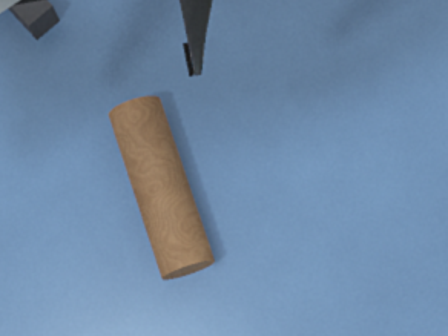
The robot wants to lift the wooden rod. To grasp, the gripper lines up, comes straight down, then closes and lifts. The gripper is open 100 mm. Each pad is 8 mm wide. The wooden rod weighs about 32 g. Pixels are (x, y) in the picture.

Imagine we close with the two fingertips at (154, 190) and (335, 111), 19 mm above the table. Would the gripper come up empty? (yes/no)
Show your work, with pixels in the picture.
Way in: a finger hits the wooden rod at (154, 193).
Answer: yes
